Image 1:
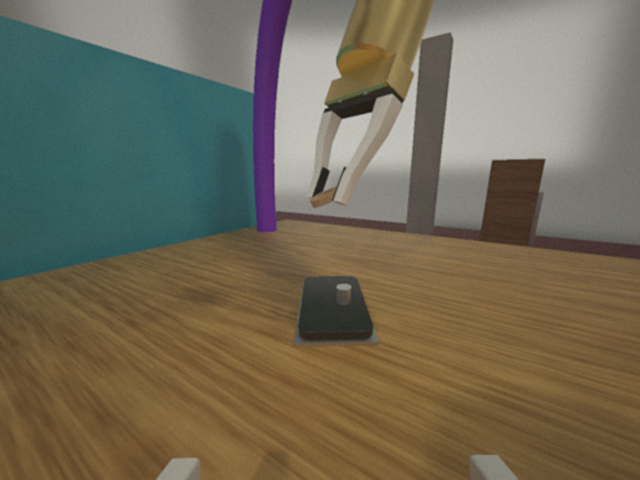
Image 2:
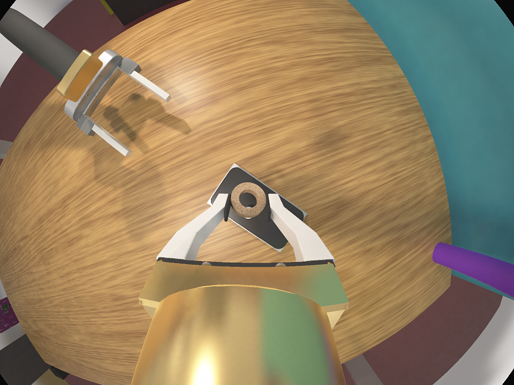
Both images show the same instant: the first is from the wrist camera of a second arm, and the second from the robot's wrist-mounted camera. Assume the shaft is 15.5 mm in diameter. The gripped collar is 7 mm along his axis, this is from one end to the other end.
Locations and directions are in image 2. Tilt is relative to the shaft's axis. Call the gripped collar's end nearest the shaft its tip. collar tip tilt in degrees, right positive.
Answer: -10

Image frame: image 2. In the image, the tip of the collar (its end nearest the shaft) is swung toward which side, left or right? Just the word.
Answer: left

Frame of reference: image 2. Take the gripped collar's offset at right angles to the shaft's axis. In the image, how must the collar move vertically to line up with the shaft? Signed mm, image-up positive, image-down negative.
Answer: -19.6 mm

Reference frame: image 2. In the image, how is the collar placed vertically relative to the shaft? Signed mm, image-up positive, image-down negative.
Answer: +19.6 mm

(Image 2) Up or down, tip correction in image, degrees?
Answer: Up 22°
